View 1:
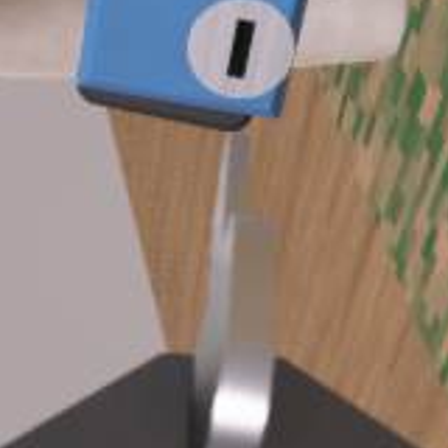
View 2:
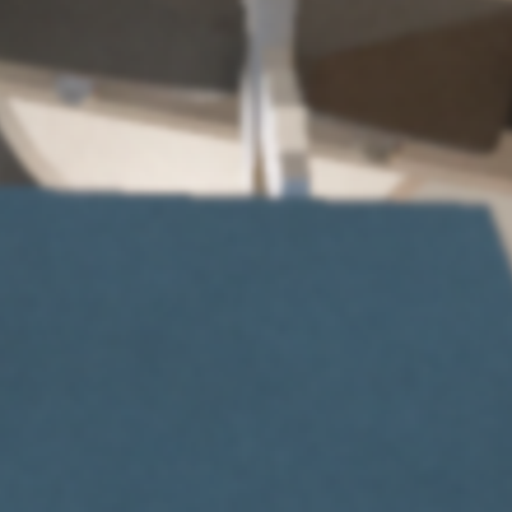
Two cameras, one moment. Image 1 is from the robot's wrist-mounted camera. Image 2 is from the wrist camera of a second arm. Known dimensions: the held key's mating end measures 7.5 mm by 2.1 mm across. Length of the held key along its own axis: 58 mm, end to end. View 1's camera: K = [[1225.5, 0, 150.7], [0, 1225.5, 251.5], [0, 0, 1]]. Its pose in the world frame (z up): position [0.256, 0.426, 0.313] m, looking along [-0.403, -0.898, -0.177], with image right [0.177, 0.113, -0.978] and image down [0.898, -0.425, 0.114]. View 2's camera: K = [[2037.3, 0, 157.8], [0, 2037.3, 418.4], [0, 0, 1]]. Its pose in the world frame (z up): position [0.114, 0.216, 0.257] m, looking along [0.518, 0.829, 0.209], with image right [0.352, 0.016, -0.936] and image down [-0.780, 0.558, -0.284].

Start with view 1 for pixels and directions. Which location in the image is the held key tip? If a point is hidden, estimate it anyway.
(233, 153)

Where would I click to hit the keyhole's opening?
(240, 49)

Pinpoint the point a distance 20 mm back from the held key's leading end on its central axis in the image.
(226, 250)

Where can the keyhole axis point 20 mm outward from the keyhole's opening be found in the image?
(240, 115)

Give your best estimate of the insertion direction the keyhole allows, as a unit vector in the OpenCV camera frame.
[0.06, -0.51, 0.86]

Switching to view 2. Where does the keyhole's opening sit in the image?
(329, 365)

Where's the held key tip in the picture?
(296, 196)

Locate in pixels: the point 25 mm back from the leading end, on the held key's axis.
(277, 101)

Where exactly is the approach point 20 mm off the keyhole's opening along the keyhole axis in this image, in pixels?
(315, 242)

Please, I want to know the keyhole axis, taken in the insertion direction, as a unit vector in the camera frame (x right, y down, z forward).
[-0.03, 0.39, -0.92]

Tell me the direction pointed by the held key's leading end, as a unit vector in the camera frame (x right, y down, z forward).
[-0.01, 0.39, -0.92]

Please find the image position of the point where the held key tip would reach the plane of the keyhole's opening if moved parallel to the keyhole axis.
(313, 373)

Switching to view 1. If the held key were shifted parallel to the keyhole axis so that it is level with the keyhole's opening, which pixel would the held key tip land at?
(235, 44)

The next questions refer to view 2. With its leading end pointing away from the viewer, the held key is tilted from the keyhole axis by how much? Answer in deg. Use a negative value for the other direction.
0

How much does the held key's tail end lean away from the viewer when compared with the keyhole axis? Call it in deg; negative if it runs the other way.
0

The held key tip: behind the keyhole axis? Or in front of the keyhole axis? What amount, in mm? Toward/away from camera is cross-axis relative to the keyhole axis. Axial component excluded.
0 mm

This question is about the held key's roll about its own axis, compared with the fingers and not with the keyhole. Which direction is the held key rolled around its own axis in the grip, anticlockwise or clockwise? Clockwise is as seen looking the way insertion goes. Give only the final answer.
clockwise

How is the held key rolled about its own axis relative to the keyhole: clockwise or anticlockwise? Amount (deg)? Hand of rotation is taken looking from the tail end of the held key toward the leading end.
2° clockwise

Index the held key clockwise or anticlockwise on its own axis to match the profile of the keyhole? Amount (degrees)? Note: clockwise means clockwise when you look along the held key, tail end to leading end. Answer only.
2° anticlockwise
